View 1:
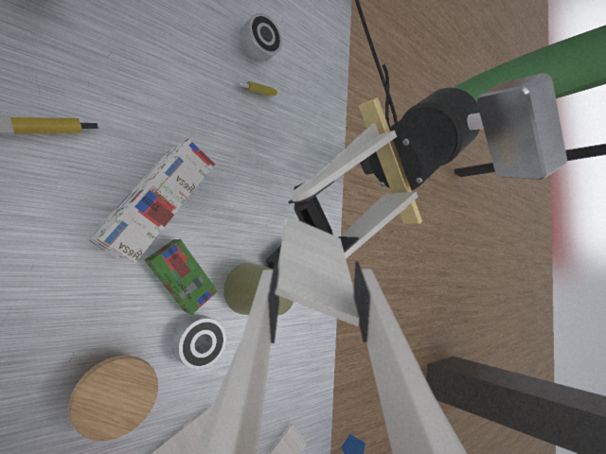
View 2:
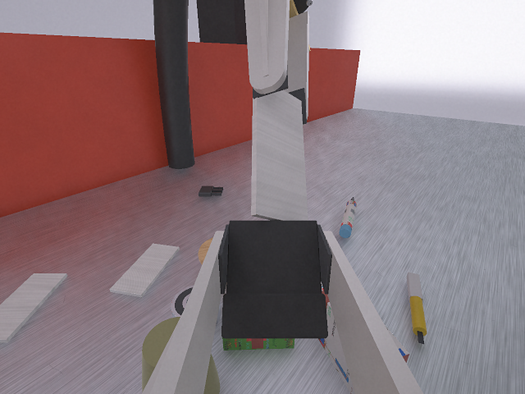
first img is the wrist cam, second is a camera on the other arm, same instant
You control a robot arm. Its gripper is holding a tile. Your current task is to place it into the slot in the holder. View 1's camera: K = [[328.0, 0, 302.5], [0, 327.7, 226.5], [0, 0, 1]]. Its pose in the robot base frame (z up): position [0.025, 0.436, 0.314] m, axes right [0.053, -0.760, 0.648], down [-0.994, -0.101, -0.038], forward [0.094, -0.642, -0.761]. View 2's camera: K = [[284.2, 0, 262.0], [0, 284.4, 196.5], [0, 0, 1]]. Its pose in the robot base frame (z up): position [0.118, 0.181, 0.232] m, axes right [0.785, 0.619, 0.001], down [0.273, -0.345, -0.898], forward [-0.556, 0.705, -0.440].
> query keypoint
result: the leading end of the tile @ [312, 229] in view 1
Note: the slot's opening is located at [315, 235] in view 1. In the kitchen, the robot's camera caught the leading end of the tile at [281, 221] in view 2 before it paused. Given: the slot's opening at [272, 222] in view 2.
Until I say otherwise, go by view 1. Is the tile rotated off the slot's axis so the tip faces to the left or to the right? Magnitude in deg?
0 degrees
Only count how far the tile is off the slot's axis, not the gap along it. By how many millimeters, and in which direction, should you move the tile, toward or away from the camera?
4.5 mm away from the camera
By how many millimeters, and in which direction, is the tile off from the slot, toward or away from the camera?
4.5 mm toward the camera
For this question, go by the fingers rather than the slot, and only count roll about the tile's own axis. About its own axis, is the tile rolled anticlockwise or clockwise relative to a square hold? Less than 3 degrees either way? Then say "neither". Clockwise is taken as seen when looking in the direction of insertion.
Clockwise
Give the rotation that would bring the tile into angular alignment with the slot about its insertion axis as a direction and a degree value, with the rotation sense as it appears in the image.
clockwise 40 deg
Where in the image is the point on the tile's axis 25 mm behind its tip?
[314, 245]
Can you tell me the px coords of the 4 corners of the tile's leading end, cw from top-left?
[287, 215], [340, 238], [337, 243], [285, 220]
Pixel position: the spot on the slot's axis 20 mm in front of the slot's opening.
[316, 247]
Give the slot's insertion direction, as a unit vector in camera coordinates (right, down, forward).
[0.00, -0.36, 0.93]
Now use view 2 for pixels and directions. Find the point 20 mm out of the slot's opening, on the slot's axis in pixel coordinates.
[272, 188]
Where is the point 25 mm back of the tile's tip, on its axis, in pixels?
[280, 179]
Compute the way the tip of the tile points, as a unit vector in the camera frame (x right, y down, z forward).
[0.00, 0.94, -0.34]
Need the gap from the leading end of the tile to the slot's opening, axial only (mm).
0.7 mm
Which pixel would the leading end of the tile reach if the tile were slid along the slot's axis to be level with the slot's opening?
[281, 222]
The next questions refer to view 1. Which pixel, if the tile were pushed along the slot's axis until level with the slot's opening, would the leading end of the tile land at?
[312, 229]
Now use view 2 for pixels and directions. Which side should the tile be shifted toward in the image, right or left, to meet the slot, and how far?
Left, 4.8 mm
